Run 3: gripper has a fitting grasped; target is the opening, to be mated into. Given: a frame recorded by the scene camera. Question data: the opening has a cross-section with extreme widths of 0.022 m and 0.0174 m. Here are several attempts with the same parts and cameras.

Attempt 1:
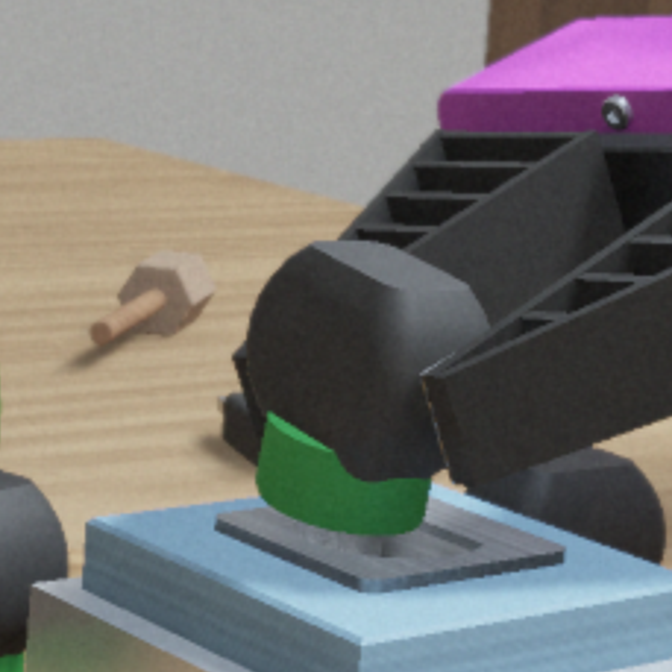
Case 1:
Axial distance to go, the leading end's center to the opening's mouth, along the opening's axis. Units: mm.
4 mm

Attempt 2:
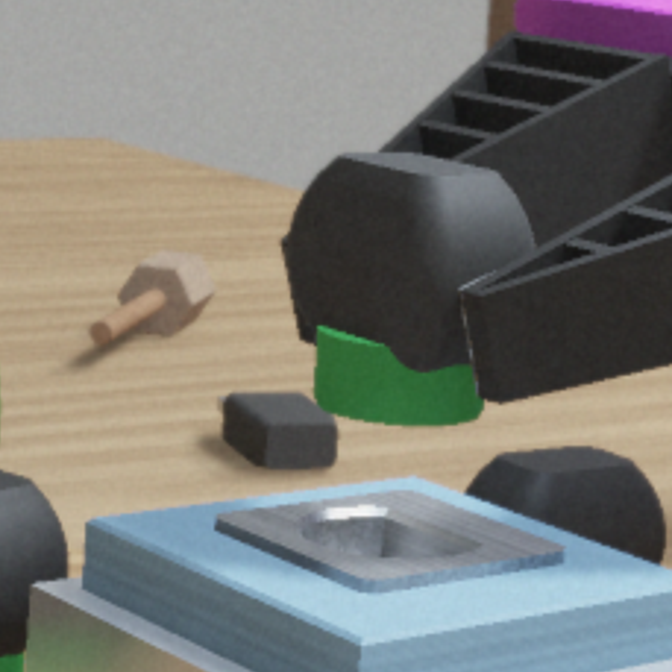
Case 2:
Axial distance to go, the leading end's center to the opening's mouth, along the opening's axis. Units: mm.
16 mm

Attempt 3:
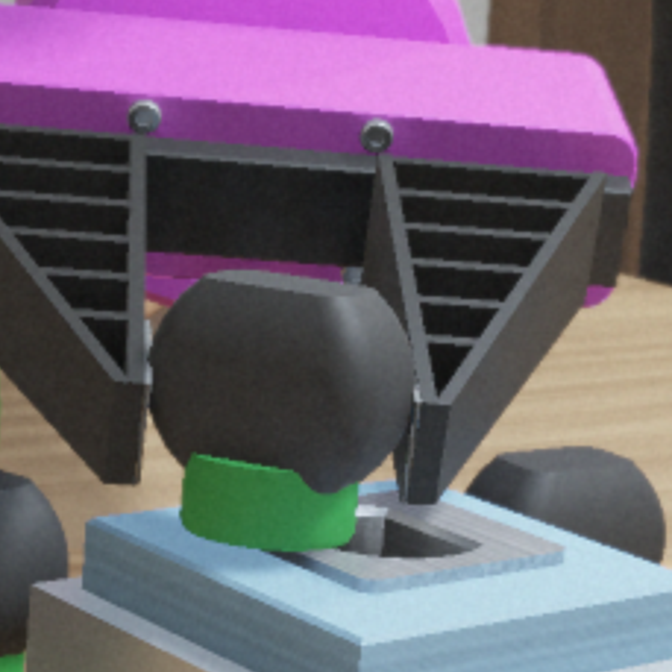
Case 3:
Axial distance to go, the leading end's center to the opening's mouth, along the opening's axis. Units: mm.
0 mm

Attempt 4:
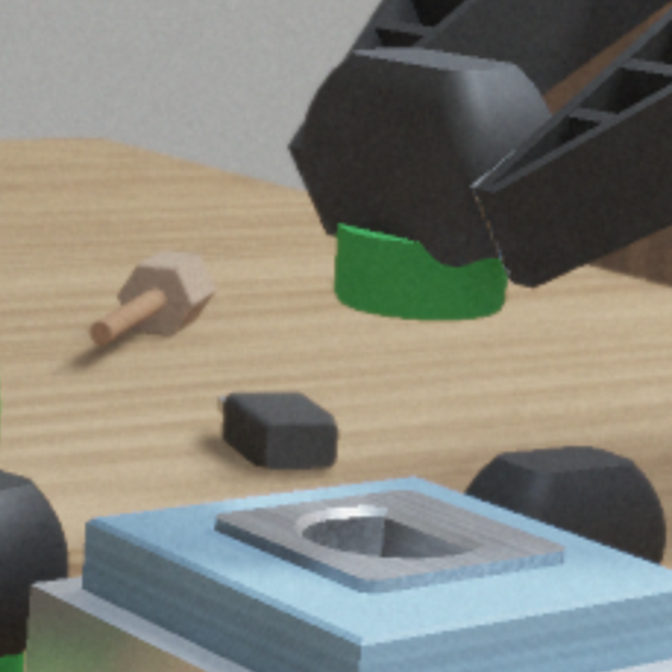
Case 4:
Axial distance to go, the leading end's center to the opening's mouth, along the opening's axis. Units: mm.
29 mm

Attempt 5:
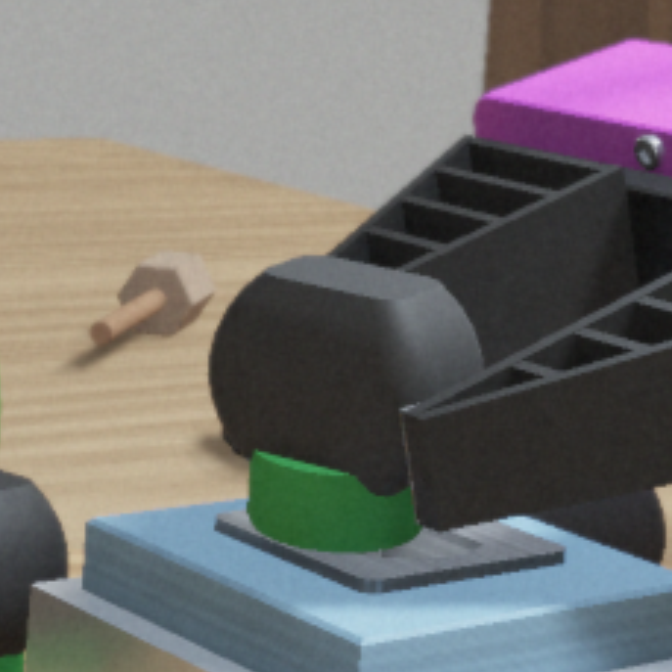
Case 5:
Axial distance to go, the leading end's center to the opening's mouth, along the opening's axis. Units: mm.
3 mm
